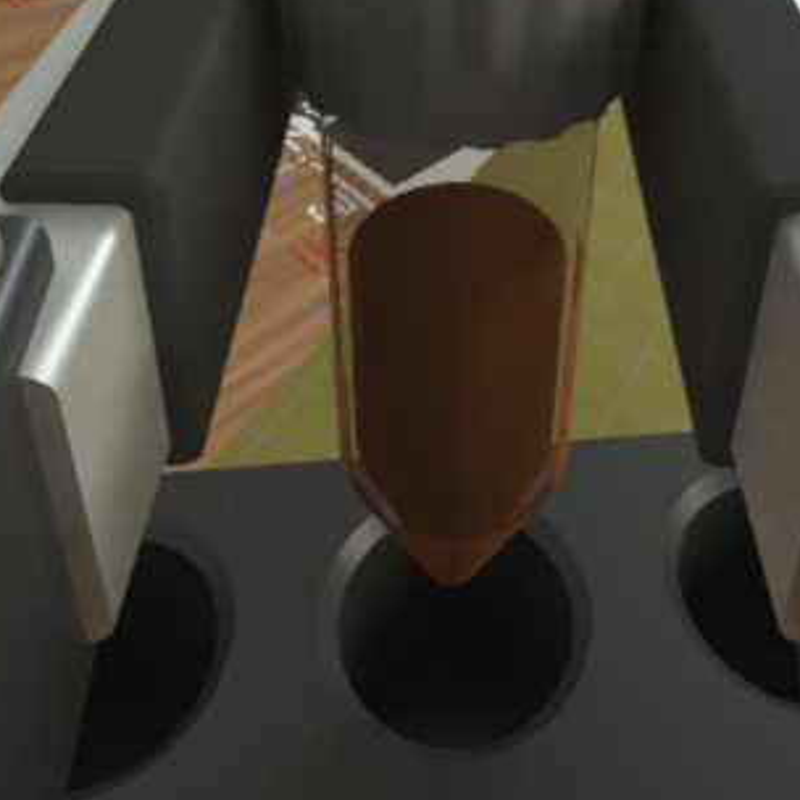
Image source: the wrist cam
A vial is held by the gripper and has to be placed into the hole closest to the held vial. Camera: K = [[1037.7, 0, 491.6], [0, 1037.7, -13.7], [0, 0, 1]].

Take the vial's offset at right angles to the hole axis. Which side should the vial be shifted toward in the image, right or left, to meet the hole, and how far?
Right, 0.6 mm
